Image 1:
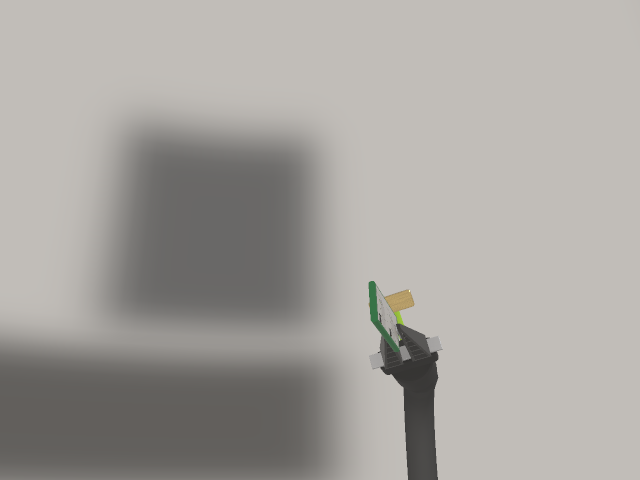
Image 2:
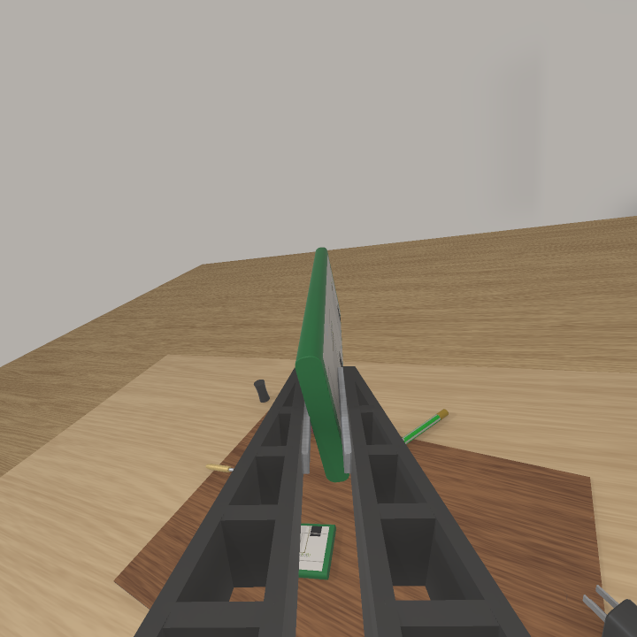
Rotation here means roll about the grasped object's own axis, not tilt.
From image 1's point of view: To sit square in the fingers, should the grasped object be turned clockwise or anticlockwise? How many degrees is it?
anticlockwise, 11 deg
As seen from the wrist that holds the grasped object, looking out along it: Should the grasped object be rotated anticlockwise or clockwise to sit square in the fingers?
clockwise
